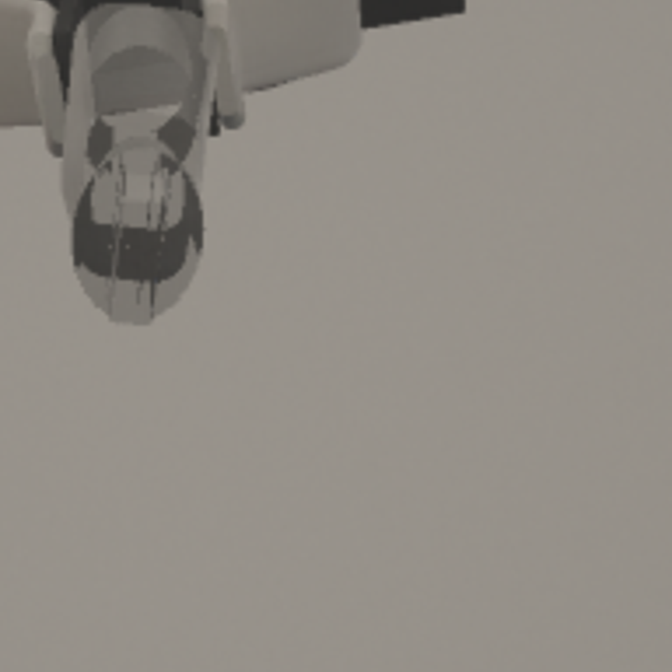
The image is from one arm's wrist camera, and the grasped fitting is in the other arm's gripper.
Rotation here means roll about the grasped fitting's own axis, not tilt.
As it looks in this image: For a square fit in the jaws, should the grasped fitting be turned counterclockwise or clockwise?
Counterclockwise
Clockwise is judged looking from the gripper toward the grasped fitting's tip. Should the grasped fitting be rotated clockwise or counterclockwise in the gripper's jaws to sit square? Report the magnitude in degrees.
Clockwise, 16°
